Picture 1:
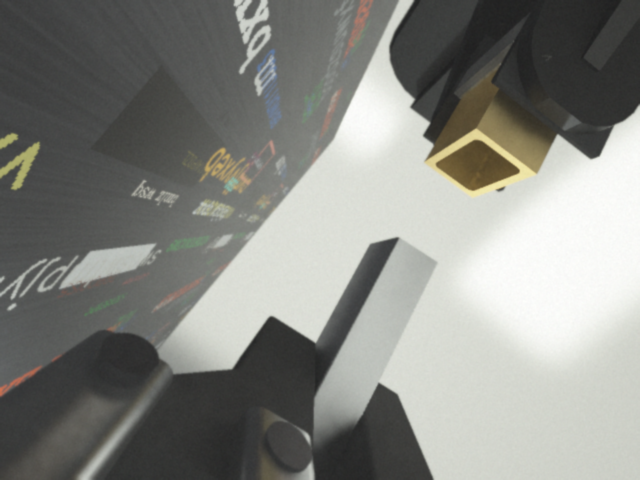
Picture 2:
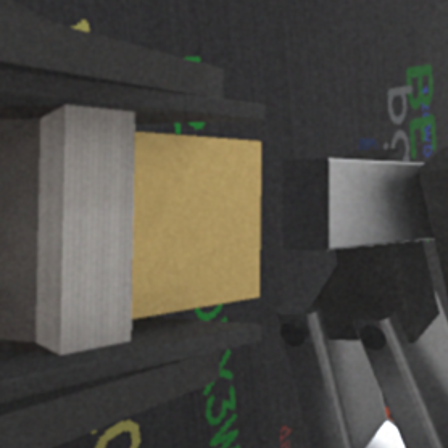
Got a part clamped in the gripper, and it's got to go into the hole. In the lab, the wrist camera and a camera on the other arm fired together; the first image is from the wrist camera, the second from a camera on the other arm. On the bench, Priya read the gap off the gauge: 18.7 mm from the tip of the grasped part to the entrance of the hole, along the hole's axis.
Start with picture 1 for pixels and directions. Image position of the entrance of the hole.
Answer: [474, 167]
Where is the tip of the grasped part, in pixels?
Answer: [401, 252]
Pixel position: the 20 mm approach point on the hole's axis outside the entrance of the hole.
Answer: [417, 270]
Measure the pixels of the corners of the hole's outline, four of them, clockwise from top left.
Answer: [432, 164], [477, 137], [523, 171], [471, 192]
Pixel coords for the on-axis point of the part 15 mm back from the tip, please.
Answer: [355, 339]
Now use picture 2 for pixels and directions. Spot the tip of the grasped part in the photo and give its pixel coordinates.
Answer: [305, 204]
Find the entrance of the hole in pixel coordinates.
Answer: [214, 218]
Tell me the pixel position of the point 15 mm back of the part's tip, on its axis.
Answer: [377, 202]
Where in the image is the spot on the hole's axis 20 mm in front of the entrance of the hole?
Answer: [333, 213]
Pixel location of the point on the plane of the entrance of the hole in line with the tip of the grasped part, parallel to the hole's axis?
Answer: [189, 207]
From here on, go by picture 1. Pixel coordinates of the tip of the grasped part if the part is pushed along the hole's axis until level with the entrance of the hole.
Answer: [455, 158]
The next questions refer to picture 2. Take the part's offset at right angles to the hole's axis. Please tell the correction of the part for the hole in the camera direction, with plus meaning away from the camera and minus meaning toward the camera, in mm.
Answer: -3.2 mm
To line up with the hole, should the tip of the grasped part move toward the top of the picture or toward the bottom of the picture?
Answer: Down
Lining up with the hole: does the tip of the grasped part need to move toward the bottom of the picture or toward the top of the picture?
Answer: Down
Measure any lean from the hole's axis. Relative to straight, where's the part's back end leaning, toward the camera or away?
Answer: It's leaning toward the camera.
